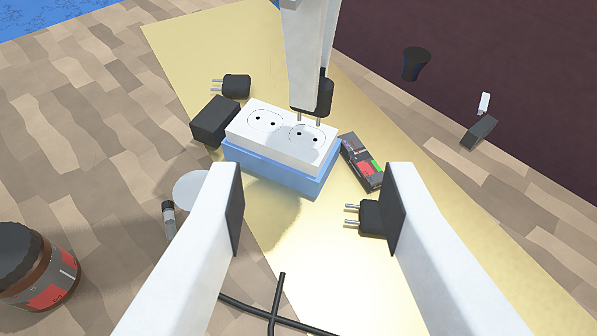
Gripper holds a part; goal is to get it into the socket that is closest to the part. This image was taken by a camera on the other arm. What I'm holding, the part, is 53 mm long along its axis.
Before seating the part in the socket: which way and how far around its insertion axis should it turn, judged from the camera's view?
clockwise 6.1°
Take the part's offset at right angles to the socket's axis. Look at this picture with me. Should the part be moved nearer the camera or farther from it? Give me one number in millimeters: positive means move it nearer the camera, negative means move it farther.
-12.0 mm
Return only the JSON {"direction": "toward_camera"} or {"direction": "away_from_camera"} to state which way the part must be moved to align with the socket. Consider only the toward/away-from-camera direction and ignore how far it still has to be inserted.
{"direction": "away_from_camera"}
